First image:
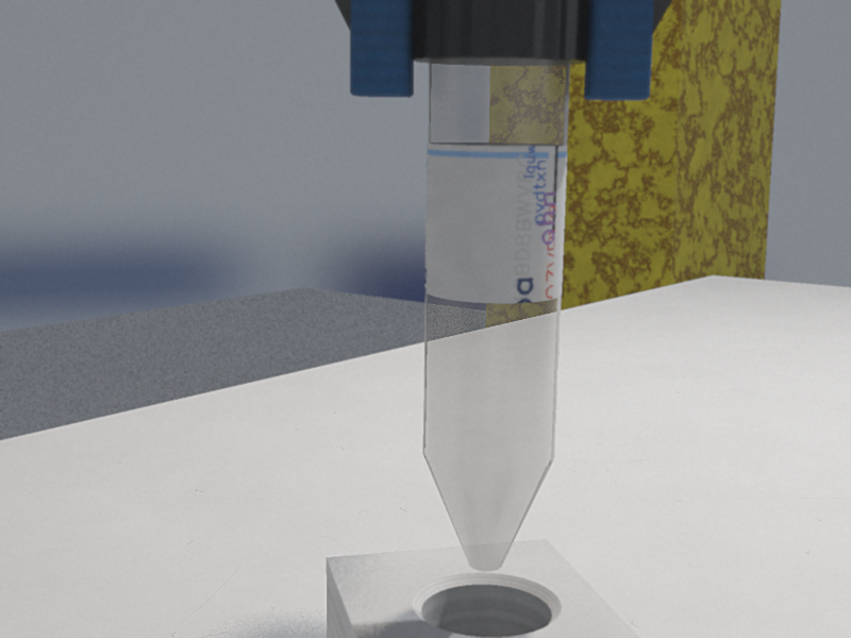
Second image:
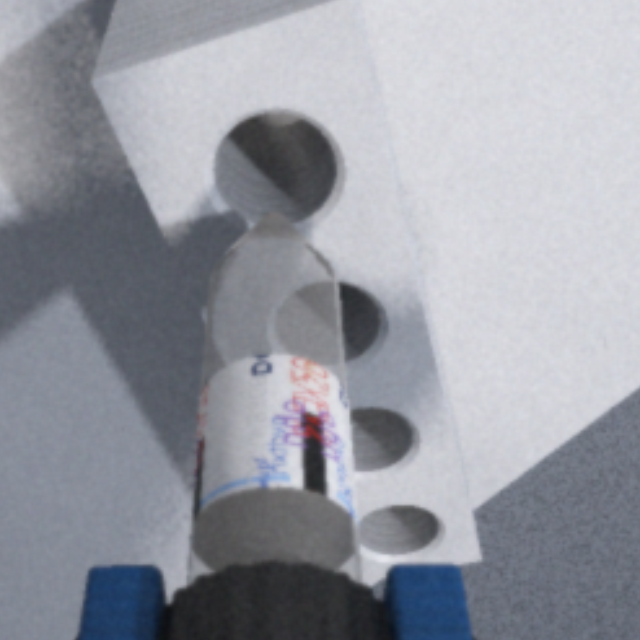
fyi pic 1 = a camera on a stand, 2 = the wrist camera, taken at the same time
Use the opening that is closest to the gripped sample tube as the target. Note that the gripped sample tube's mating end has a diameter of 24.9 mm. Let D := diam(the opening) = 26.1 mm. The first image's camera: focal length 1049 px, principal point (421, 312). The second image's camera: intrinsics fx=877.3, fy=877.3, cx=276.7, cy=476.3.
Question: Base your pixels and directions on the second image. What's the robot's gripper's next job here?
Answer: Move the gripped sample tube 5 mm to the near side. Then push it straight in.
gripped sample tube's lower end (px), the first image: (485, 564)
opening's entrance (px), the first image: (486, 602)
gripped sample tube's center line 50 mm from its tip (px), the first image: (492, 310)
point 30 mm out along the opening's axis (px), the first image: (489, 457)
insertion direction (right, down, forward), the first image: [-0.01, 0.99, 0.16]
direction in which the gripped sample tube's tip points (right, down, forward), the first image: [-0.01, 0.98, 0.18]
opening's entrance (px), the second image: (274, 177)
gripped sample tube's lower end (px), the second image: (273, 225)
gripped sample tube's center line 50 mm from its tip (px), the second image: (273, 395)
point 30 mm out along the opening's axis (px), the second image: (274, 260)
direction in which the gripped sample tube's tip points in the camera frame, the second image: [-0.01, -0.76, 0.65]
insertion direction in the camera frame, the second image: [0.00, -0.75, 0.66]
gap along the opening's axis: 10 mm
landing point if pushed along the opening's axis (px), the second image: (273, 198)
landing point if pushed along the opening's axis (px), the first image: (484, 613)

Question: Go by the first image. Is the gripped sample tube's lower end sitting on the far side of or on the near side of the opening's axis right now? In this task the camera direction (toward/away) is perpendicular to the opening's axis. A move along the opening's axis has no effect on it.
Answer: near side
